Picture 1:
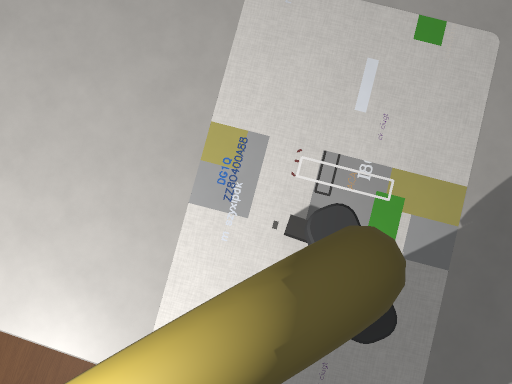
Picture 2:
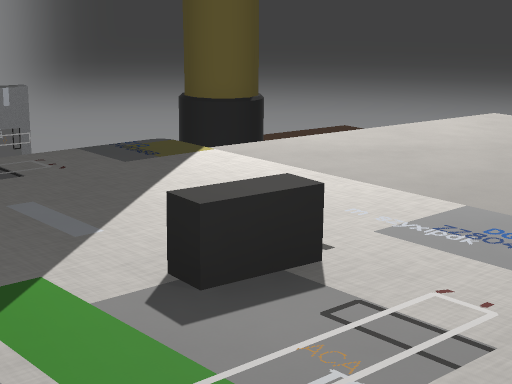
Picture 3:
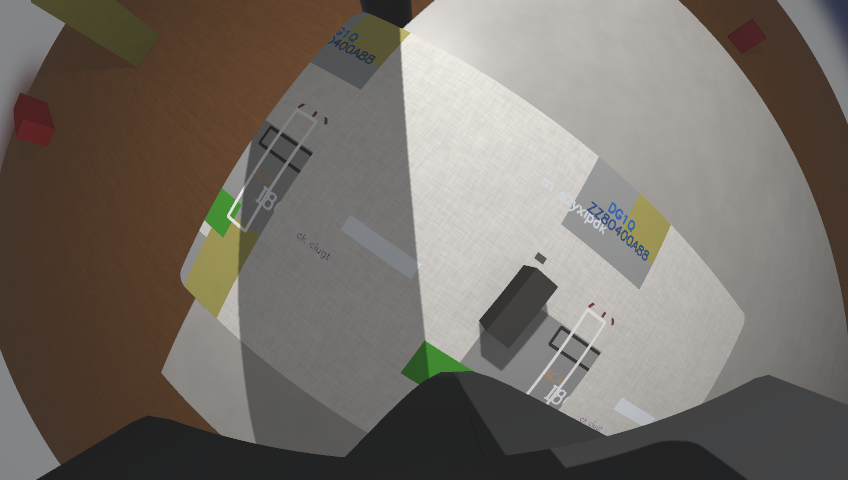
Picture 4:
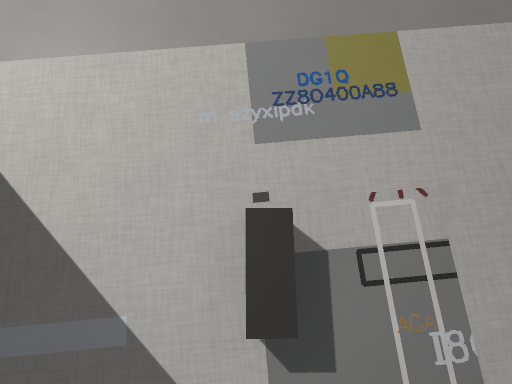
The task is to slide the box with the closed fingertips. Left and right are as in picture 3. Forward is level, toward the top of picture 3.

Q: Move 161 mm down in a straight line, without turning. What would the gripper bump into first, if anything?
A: Nothing
